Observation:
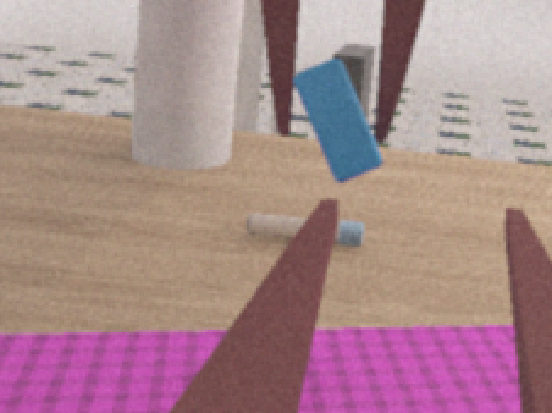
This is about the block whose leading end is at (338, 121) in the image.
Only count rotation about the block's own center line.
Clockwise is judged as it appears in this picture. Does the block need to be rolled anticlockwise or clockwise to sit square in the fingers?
Clockwise
